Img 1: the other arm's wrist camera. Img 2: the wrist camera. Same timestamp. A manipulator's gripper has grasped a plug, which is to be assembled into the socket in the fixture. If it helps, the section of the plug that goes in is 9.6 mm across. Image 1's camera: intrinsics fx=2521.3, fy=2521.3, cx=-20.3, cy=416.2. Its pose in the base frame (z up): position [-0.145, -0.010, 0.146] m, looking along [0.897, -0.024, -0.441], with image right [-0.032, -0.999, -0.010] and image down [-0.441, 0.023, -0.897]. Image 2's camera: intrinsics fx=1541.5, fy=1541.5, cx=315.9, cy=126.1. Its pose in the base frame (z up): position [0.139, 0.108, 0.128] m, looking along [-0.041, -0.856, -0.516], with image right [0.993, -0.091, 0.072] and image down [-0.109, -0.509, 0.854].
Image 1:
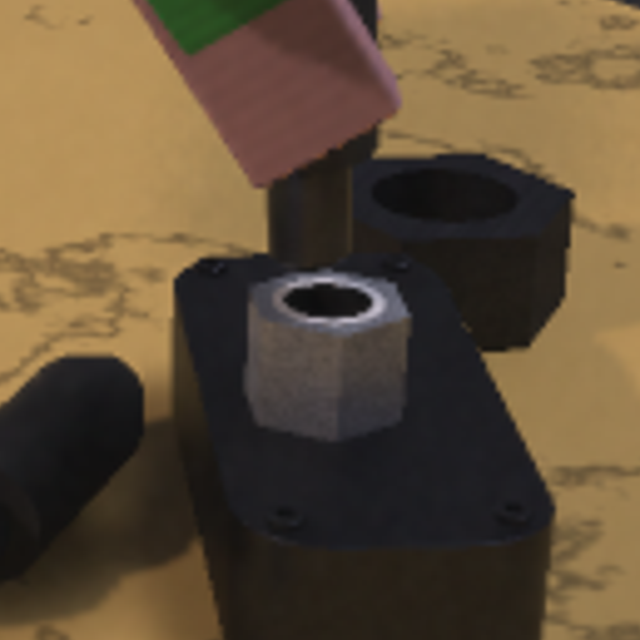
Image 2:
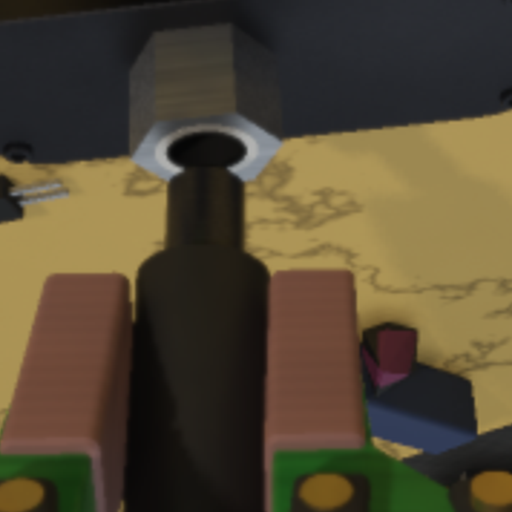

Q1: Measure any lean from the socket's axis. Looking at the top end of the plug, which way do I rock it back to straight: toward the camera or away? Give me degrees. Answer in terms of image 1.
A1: Away from the camera, 4°
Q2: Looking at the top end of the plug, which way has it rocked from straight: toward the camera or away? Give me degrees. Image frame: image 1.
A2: Toward the camera, 4°
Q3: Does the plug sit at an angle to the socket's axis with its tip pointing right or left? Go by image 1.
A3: right
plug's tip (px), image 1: (310, 259)
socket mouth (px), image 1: (328, 301)
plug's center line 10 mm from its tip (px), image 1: (308, 178)
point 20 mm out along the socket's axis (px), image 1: (337, 134)
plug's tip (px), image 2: (207, 178)
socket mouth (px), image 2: (206, 151)
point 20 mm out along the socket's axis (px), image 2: (212, 298)
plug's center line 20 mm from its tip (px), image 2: (202, 324)
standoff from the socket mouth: 5 mm
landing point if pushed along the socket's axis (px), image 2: (205, 142)
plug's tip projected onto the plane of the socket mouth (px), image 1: (308, 300)
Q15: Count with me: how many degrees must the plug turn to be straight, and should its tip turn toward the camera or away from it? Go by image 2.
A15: 4 degrees, toward the camera.
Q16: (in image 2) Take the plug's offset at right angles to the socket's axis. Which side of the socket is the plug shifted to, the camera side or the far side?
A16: The camera side, 2 mm.
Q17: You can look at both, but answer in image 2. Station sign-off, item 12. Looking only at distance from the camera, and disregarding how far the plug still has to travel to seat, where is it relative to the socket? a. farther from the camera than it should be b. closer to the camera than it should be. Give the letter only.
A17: b
